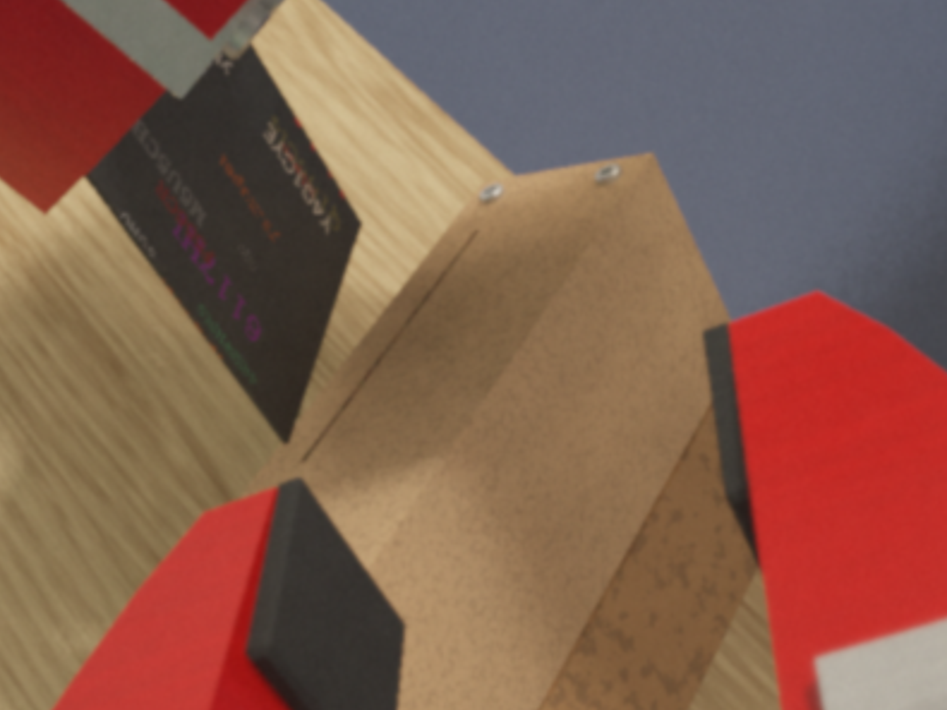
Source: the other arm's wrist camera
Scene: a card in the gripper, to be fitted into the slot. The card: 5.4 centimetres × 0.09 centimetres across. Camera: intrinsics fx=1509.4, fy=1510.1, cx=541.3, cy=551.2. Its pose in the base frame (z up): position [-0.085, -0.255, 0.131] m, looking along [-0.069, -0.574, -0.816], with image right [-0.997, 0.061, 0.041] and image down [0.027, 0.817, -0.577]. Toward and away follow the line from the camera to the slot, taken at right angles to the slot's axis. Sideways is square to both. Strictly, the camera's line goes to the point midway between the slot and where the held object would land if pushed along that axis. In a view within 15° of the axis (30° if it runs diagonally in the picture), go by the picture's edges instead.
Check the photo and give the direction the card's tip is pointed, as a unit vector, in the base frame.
[-0.44, 0.20, -0.88]
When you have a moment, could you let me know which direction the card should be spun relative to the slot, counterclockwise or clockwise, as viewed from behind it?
Clockwise
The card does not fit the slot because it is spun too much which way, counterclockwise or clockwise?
counterclockwise
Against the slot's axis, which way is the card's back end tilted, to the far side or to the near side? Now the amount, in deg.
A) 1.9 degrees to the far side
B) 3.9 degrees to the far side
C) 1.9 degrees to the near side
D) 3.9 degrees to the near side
D
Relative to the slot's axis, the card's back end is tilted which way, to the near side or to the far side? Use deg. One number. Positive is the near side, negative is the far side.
3.9
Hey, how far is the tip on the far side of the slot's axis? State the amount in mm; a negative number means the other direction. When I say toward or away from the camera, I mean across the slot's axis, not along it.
5.9
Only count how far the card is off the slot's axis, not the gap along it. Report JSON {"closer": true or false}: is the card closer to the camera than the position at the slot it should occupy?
{"closer": false}
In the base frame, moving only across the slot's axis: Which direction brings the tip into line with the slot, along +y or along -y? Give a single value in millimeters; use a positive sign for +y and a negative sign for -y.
2.0
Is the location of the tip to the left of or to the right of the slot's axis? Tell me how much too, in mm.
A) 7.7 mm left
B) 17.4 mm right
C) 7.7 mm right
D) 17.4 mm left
A
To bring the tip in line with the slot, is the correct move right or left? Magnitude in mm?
right, 7.7 mm
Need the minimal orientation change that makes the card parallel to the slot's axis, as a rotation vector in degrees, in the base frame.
[3, 1, -1]
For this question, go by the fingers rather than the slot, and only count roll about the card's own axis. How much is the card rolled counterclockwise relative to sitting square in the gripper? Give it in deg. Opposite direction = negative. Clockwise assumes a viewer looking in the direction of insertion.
1.4
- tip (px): x=327, y=326
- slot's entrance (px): x=395, y=338
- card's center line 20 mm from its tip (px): x=257, y=223
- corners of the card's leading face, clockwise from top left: x=357, y=230, x=361, y=228, x=292, y=437, x=286, y=439
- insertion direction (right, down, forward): [0.44, 0.69, 0.58]
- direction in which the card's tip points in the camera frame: [0.41, 0.66, 0.63]
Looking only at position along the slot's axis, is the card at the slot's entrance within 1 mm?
no
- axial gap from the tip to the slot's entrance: 5.2 mm
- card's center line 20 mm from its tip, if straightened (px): x=256, y=219
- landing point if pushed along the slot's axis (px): x=344, y=352
